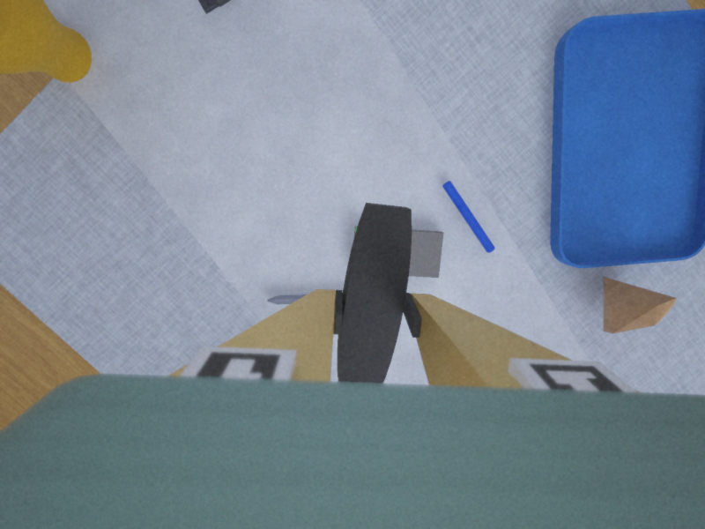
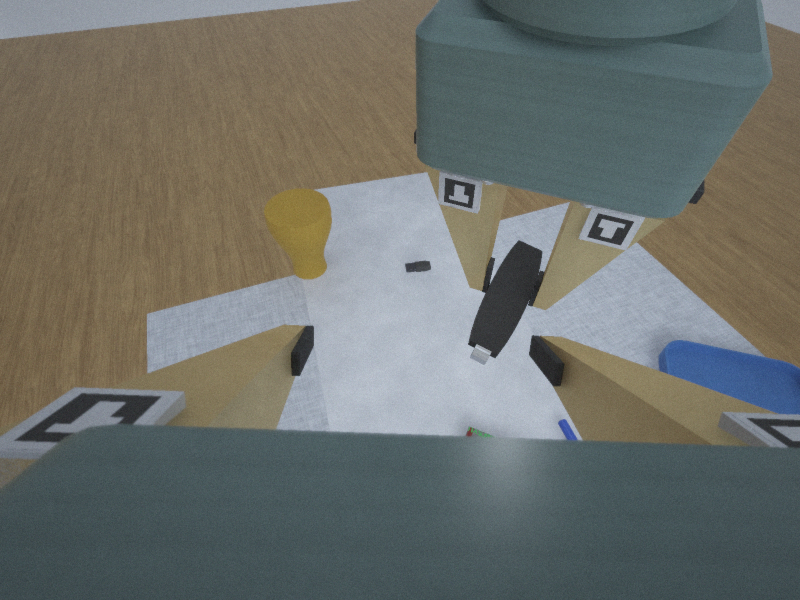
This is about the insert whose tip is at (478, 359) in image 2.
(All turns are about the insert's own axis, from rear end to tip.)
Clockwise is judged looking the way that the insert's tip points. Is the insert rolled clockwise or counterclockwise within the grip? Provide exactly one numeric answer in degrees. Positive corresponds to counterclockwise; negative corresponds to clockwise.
10
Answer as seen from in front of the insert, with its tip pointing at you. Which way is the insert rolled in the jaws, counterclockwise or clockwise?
clockwise
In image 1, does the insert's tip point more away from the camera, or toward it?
away
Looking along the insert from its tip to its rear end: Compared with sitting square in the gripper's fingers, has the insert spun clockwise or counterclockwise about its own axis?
clockwise
